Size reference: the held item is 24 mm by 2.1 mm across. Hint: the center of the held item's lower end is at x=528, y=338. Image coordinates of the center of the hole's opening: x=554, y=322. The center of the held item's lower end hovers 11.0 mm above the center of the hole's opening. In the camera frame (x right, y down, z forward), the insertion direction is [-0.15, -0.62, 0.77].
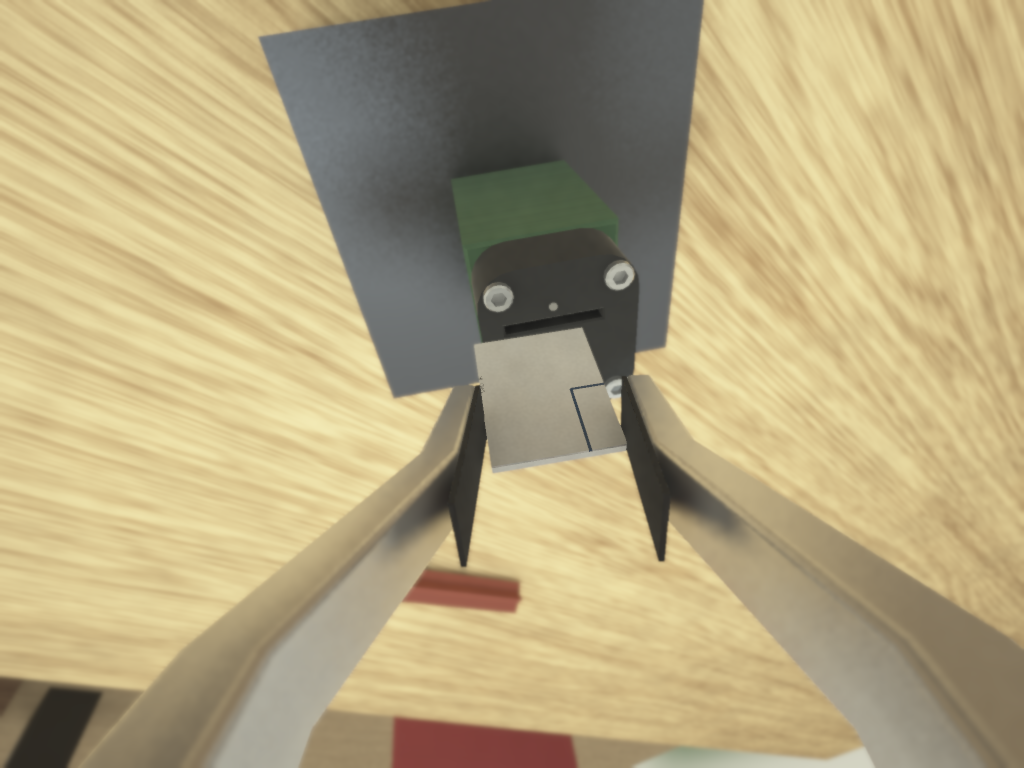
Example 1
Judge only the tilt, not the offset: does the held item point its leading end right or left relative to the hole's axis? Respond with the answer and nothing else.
Right
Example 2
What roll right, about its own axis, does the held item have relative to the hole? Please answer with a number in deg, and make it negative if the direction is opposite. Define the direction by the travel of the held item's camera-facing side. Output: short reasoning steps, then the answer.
Across its leading end, its midline runs from x=474, y=347 to x=581, y=330
Matched to the hole, that would run from x=474, y=348 to x=581, y=329
So it's rolled about 1° right
Answer: 1
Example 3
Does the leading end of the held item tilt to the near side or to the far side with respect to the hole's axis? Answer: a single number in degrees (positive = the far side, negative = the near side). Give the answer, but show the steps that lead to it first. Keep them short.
If it were straight, the held item would be seen about 35° from end-on
It's seen about 42° from end-on
Its rear end leans 42 - 35 = 7° to the far side, so its leading end points to the near side
Answer: -7
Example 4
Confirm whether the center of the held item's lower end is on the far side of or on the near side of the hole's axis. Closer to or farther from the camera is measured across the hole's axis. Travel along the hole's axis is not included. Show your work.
Leading end at x=528, y=338, hole at x=554, y=322
Gap along the axis ≈ 11.0 mm
Pushed straight in, it lands at x=520, y=314
Its miss has a component of 20.1 px to the near side
Scale that way ≈ 3.51 px/mm
Offset = 20.1 / 3.51 = 5.7 mm
Answer: Near side
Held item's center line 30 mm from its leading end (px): x=557, y=450
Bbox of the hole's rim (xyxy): [504, 308, 603, 335]
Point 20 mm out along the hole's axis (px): x=574, y=371
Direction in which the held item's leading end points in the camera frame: [-0.15, -0.72, 0.68]
